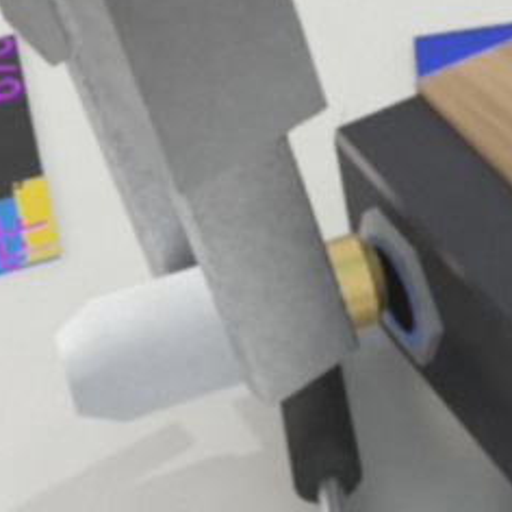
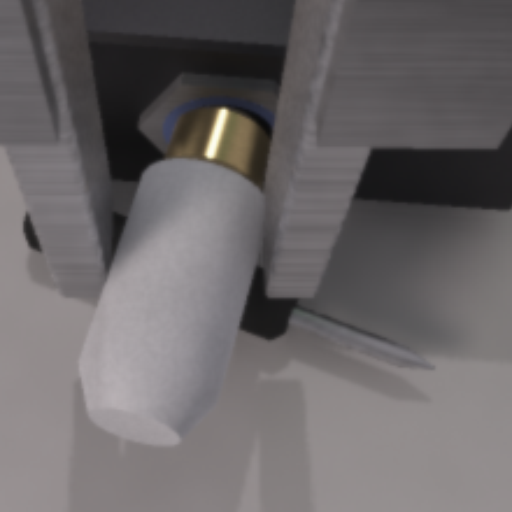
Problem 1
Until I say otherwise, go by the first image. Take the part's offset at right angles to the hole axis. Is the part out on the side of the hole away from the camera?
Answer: No
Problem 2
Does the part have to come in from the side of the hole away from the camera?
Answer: No
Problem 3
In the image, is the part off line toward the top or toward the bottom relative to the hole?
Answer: Toward the top
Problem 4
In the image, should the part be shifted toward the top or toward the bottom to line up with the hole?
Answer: Toward the bottom
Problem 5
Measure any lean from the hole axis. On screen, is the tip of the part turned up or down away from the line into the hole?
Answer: down
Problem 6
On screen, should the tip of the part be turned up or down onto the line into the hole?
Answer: up
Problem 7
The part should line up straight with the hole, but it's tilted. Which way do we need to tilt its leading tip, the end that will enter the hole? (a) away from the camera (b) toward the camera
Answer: a
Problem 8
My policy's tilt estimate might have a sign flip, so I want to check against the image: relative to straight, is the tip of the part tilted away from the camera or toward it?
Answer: The tip is tilted toward the camera.
